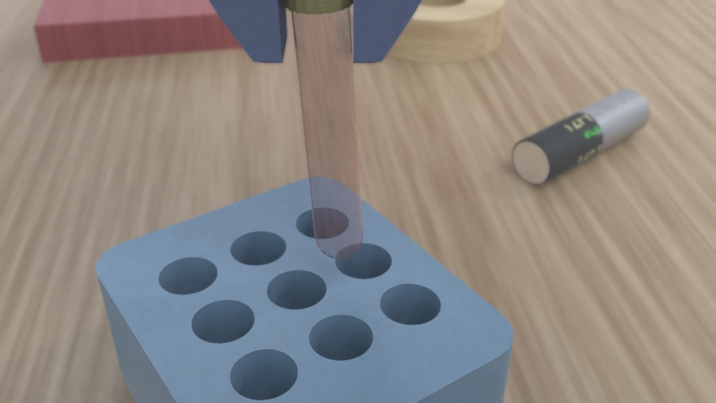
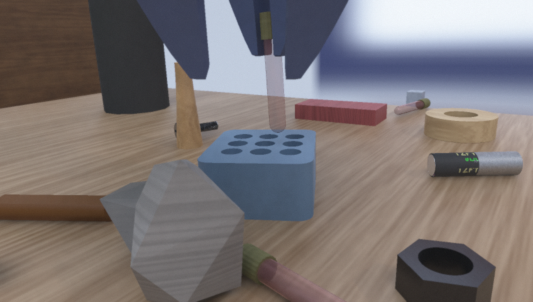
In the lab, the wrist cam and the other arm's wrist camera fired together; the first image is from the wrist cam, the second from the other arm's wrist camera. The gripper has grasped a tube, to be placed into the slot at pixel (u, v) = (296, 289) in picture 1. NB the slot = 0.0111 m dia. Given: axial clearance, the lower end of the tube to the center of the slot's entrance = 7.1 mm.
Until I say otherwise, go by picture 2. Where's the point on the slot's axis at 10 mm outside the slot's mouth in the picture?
[264, 125]

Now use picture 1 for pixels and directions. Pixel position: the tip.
[340, 253]

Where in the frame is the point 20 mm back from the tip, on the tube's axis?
[332, 160]

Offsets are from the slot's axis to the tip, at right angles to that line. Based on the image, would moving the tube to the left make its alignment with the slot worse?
No

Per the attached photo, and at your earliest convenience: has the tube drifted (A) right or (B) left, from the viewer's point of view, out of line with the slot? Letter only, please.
A

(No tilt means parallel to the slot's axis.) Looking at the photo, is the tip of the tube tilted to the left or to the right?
To the right.

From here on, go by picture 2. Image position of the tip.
[278, 132]

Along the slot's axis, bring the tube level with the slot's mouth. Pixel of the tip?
[278, 145]

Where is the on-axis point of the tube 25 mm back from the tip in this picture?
[275, 84]

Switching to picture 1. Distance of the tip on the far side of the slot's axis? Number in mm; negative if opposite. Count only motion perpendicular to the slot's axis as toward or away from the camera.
1.3

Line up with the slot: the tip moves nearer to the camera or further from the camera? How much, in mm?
Nearer, 1.3 mm

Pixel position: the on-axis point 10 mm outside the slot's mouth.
[294, 246]

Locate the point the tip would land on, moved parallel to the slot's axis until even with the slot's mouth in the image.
[341, 282]

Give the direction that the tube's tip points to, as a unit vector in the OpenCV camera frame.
[0.05, 0.82, 0.57]

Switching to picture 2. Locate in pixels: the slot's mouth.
[264, 143]

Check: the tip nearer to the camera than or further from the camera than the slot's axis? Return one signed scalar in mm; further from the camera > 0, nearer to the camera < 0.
-4.2
